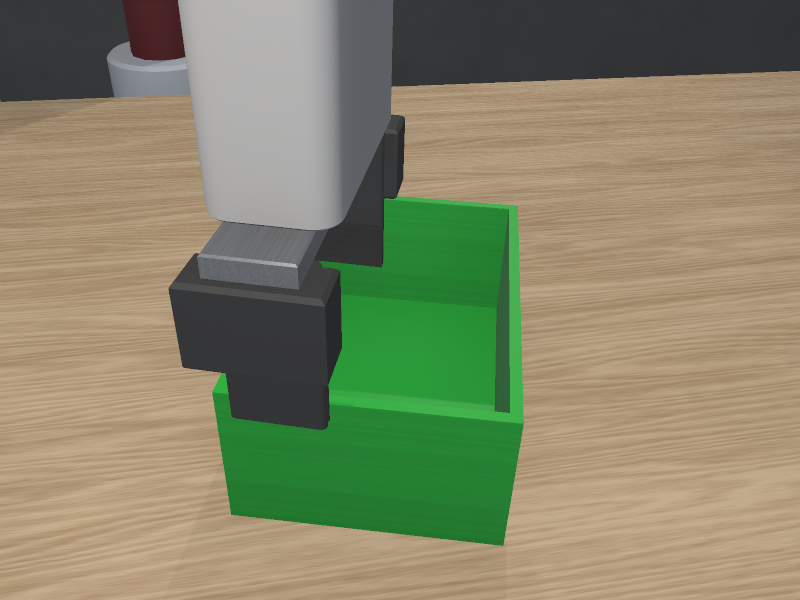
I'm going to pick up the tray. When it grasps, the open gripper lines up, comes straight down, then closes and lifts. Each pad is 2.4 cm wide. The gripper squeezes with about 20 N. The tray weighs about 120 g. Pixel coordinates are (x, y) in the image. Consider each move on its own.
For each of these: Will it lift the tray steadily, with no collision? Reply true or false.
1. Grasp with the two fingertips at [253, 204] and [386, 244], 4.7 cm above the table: true
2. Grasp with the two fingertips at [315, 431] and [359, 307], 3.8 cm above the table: false
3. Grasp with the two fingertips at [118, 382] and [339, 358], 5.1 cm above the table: true
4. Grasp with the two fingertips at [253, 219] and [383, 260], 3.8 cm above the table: true
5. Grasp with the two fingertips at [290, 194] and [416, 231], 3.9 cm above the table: false
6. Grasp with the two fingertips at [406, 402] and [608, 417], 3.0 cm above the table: true
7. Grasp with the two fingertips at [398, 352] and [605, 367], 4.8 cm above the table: true
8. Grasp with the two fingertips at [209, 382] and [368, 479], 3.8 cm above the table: false
